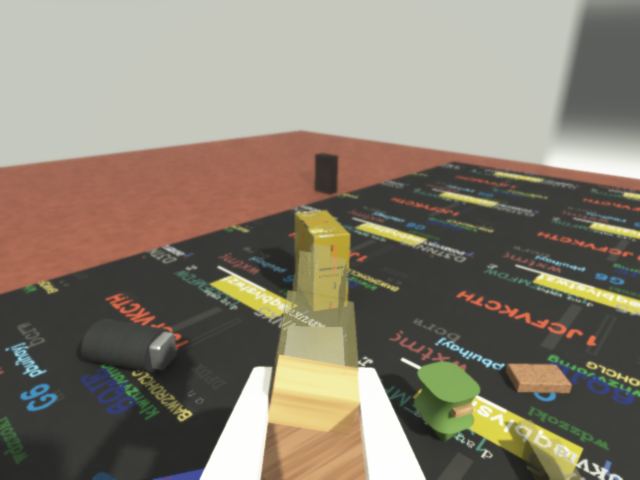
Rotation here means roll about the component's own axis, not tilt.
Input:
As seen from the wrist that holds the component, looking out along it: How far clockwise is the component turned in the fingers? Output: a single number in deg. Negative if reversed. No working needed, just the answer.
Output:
11
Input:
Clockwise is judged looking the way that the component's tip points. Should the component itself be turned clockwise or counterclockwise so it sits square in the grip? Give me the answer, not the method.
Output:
counterclockwise
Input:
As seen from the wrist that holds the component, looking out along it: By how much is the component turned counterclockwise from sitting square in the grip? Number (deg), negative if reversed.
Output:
-11
